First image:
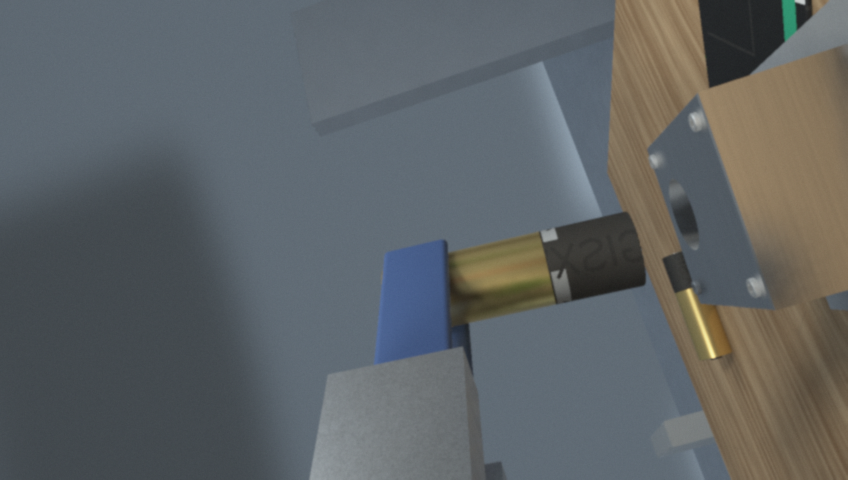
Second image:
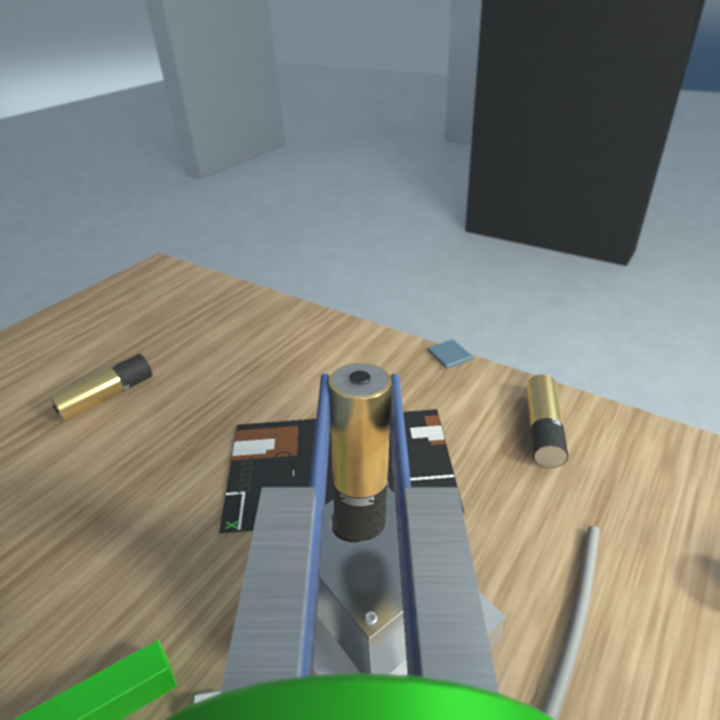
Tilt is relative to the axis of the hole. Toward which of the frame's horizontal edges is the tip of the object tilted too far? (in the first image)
Toward the bottom edge
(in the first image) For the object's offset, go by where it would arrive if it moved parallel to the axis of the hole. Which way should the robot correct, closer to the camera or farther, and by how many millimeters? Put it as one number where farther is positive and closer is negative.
+12.5 mm
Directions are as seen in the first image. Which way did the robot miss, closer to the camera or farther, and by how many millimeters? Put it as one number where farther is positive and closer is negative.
-12.5 mm
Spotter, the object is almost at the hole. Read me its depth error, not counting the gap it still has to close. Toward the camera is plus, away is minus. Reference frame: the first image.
+12.5 mm
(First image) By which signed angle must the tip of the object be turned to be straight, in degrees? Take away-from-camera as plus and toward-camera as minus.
+2°
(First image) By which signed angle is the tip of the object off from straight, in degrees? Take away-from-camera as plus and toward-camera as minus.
-2°
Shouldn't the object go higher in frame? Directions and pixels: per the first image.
Yes
